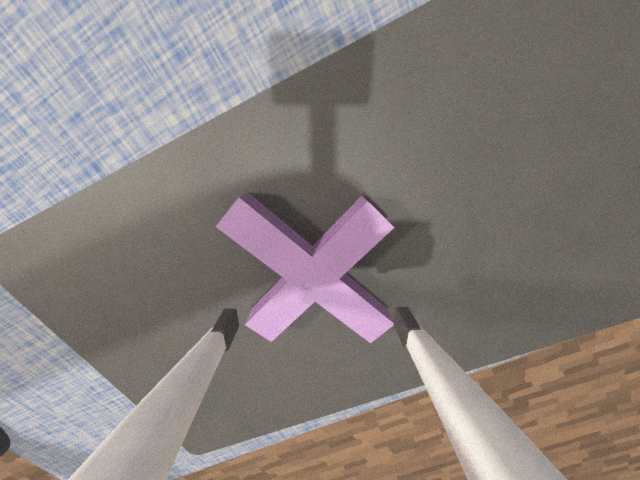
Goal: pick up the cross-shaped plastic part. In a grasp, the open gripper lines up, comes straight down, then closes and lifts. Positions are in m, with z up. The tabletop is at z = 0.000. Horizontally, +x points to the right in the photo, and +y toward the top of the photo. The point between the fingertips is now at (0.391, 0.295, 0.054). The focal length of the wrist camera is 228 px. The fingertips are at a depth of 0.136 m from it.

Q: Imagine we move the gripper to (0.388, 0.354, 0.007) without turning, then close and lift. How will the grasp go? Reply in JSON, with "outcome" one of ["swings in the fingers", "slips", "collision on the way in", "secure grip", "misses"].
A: {"outcome": "collision on the way in"}

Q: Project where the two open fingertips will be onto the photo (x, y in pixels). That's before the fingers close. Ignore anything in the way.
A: (244, 202) and (377, 202)

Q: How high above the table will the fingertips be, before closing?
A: 0.007 m
